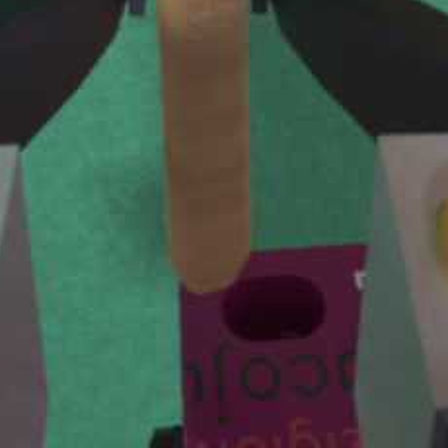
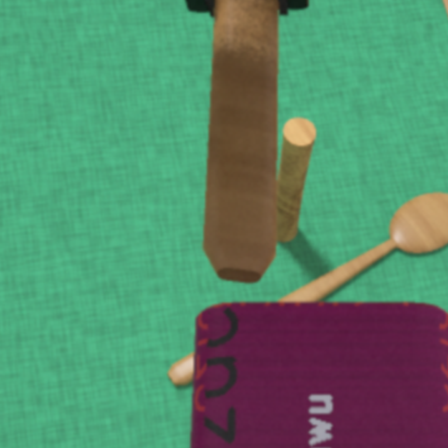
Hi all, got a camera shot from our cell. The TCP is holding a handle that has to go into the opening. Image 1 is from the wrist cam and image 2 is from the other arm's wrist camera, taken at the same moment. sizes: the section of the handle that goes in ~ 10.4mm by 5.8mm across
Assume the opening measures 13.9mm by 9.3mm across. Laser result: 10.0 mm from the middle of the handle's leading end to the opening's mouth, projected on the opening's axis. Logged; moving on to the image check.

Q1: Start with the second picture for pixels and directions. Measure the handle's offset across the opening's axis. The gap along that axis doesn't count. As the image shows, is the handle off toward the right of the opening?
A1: No

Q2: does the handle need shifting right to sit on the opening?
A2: yes

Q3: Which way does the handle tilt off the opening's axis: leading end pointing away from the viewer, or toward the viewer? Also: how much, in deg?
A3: toward, 7 degrees

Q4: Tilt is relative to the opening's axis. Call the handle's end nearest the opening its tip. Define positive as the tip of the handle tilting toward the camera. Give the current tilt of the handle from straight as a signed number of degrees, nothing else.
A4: 7

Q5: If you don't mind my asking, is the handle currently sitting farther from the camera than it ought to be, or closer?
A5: closer

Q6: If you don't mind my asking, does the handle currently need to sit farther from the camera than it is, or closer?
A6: farther

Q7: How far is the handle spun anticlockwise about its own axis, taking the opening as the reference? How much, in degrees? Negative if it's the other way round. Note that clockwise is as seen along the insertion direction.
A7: +16
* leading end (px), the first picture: (211, 279)
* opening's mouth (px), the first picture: (273, 307)
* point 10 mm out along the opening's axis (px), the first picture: (274, 254)
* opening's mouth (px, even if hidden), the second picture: (299, 350)
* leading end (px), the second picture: (239, 275)
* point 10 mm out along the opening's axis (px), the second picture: (299, 283)
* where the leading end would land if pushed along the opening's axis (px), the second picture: (237, 343)
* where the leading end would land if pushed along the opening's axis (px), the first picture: (211, 332)
